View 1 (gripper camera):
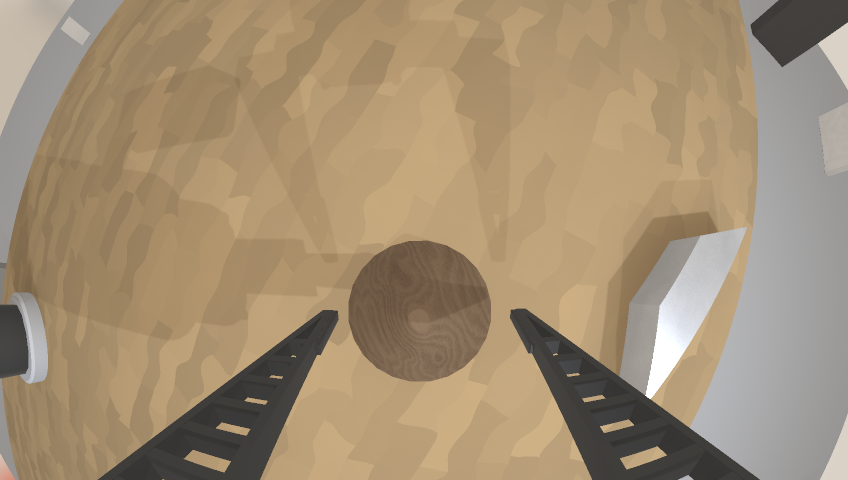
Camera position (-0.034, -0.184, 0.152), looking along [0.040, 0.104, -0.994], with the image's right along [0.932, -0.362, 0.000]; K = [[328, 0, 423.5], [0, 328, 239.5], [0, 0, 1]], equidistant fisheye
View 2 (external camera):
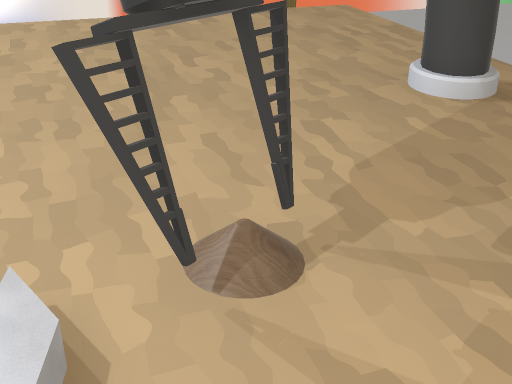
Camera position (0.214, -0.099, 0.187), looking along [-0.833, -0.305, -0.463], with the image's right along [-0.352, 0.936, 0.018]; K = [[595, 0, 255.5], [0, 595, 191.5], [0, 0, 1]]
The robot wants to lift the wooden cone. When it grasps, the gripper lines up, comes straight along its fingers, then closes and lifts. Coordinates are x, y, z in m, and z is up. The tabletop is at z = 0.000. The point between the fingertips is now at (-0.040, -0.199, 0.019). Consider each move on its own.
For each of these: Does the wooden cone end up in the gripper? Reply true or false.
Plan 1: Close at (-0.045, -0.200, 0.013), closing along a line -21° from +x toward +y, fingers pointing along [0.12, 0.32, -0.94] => false
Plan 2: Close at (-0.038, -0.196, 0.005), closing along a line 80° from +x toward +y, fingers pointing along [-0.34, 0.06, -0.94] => false
